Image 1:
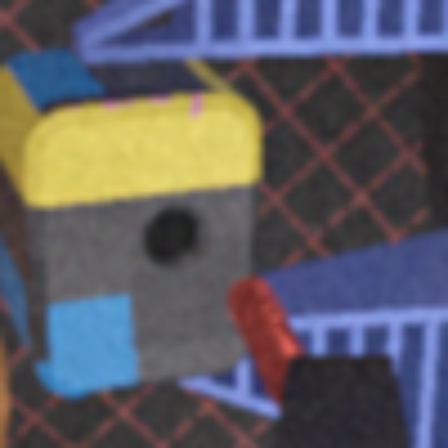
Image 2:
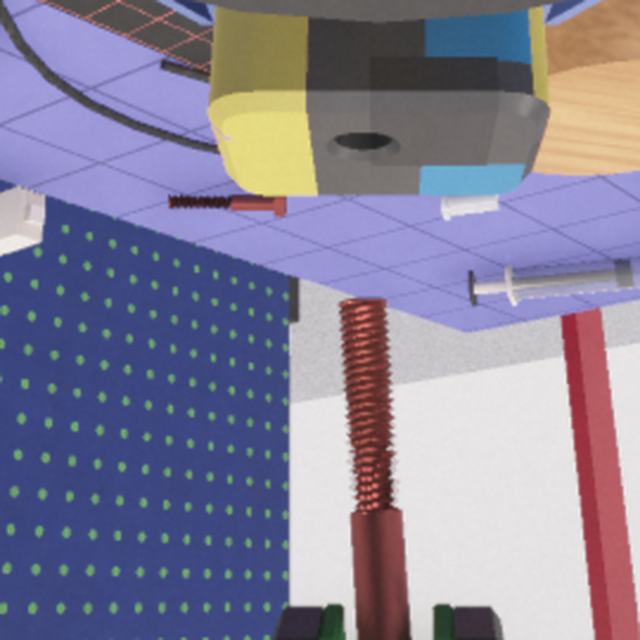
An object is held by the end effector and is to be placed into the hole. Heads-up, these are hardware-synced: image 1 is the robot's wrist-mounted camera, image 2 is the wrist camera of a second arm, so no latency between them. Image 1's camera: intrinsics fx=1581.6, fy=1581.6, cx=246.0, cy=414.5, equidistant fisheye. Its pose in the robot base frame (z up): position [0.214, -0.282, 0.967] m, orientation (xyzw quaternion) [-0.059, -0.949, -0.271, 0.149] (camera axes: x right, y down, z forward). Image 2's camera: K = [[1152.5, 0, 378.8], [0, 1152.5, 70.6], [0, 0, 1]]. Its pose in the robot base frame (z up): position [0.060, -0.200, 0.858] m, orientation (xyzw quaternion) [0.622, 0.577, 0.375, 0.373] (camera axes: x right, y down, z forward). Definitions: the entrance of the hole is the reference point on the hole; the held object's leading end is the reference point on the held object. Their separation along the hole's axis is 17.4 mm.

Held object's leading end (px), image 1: [249, 296]
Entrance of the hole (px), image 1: [176, 236]
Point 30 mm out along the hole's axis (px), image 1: [263, 352]
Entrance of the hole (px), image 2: [363, 147]
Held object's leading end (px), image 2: [362, 301]
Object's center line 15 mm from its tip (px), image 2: [373, 464]
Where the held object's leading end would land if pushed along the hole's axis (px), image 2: [363, 136]
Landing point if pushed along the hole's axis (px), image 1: [199, 234]
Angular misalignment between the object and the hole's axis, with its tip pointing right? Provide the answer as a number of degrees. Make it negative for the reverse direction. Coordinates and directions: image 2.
-4
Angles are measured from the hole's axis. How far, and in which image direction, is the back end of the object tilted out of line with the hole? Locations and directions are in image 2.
4° to the right
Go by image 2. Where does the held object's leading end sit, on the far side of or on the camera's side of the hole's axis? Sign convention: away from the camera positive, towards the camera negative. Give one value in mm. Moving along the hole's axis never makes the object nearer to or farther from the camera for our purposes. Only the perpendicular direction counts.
-2.8
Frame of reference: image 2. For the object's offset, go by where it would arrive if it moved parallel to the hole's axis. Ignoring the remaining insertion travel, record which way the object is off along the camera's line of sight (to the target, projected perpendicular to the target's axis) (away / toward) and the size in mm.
Toward, 2.8 mm
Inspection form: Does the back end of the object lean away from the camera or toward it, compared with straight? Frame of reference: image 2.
The back end leans 5° away from the camera.
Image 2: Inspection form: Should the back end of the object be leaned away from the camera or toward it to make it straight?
The back end should be leaned 5° toward the camera.
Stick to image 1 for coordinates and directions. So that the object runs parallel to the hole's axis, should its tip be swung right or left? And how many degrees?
5° left
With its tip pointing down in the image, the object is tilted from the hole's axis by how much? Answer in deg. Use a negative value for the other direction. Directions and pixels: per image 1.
-4
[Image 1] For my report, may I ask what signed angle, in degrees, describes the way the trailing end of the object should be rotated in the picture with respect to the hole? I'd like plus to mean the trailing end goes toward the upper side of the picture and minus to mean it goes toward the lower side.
+4°
